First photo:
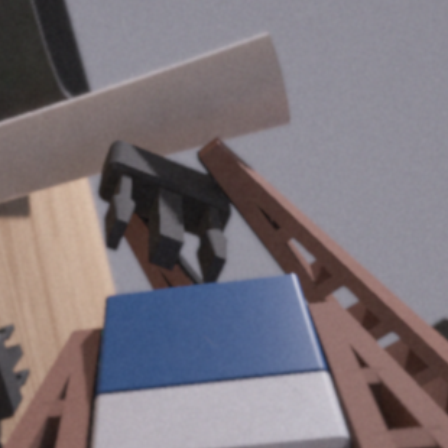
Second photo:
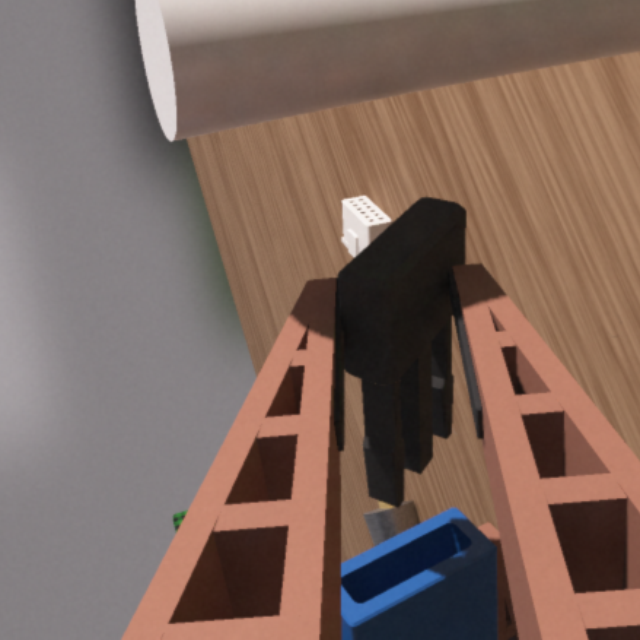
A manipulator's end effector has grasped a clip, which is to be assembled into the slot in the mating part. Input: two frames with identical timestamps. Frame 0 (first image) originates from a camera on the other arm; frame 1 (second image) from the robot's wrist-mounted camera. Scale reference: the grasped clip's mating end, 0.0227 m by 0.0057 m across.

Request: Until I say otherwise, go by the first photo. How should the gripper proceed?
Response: Tilt the clip's tail end 3° closer to the camera, pivoting on its tip. Roll it 29° clockwise, as seen from its tail end. Shift the clip 5 mm right and 4 mm farther from the camera. Then slide it straight in.
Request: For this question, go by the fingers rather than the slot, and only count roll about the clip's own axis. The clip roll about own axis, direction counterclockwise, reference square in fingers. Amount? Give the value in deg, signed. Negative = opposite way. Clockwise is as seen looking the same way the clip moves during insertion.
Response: -31
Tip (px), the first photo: [166, 253]
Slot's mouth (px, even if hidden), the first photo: [203, 319]
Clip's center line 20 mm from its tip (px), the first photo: [165, 214]
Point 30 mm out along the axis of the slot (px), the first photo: [195, 241]
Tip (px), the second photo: [411, 462]
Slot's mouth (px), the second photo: [406, 561]
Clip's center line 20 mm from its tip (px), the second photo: [409, 368]
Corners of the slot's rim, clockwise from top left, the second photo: [336, 579], [451, 520], [475, 544], [357, 606]
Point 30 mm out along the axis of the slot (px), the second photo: [396, 422]
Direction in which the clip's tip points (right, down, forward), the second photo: [0.06, 0.85, 0.52]
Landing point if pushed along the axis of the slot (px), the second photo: [416, 532]
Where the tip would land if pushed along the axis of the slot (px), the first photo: [167, 297]
